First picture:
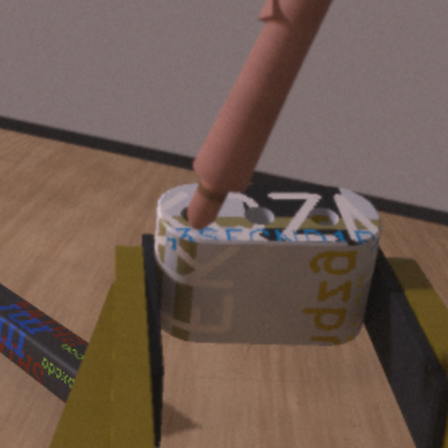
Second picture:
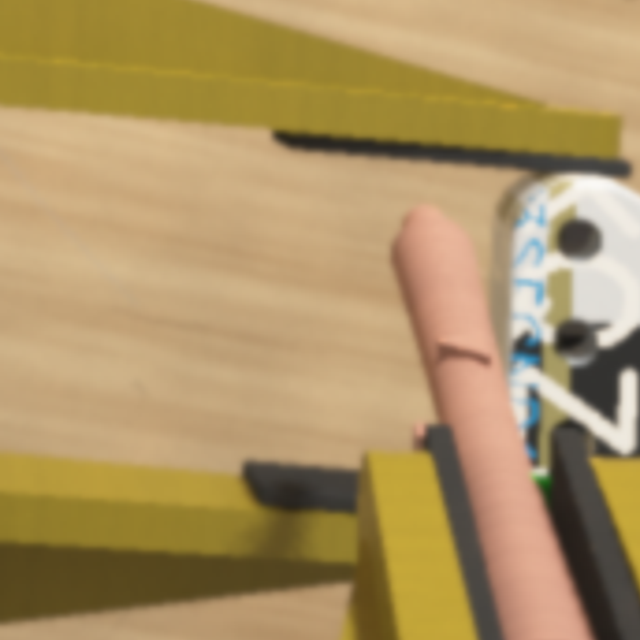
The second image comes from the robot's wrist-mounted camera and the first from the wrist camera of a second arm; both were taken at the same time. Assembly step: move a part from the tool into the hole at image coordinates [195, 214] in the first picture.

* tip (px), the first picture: (195, 225)
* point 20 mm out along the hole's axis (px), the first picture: (204, 106)
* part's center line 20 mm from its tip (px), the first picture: (254, 103)
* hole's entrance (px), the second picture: (579, 240)
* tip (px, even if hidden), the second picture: (421, 215)
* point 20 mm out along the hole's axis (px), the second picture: (609, 265)
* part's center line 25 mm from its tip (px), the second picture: (454, 340)
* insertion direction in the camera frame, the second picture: [0.14, 0.01, 0.99]
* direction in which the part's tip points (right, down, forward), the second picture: [0.08, -0.31, 0.95]
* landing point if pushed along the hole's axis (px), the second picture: (414, 205)
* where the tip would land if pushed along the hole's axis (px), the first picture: (190, 284)
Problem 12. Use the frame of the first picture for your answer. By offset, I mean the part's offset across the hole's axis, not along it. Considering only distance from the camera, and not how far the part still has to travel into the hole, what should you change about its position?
Move it farther from the camera
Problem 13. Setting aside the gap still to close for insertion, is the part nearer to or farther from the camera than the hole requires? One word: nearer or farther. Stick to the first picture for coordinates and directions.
nearer
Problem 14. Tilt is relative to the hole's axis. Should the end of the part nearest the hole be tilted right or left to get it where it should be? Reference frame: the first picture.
right
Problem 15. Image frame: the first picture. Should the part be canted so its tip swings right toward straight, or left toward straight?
Right
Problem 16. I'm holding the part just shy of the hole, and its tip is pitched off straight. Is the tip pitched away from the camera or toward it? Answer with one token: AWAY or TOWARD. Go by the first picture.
TOWARD
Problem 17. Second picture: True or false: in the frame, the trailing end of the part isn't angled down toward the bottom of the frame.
False
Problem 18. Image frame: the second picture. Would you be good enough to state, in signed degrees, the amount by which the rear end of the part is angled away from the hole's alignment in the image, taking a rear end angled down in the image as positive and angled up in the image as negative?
+18.9°
